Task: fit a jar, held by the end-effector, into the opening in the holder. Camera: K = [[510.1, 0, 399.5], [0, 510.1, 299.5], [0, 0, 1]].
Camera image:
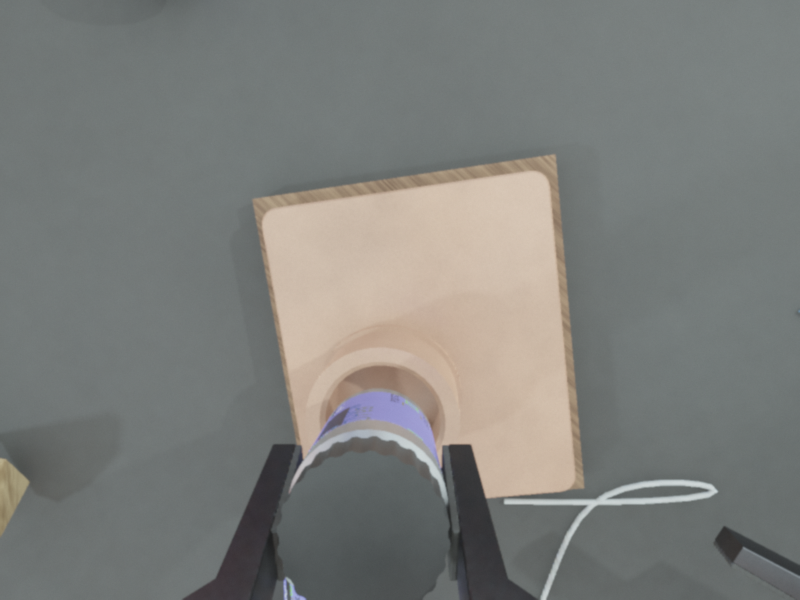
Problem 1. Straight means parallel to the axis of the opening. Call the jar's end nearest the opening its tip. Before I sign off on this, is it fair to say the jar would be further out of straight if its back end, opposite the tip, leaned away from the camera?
No
